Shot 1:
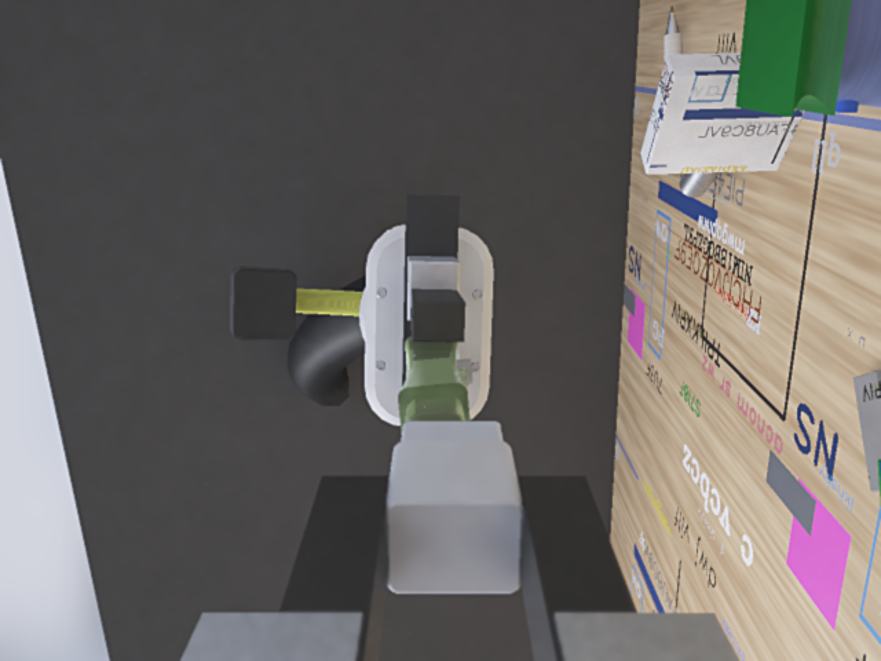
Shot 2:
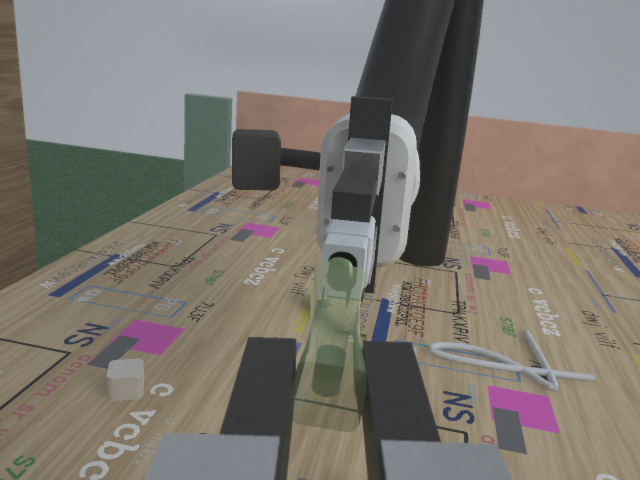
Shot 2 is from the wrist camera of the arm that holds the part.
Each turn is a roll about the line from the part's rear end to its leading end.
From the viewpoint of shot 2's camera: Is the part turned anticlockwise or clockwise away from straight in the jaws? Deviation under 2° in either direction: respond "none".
Clockwise

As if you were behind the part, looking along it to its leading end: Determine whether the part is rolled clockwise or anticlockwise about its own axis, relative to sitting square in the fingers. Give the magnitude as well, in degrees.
7° clockwise

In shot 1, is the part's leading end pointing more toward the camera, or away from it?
Toward

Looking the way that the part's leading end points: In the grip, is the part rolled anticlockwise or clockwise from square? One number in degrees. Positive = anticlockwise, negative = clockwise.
-7

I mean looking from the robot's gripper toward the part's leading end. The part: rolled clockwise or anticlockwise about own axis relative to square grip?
Clockwise
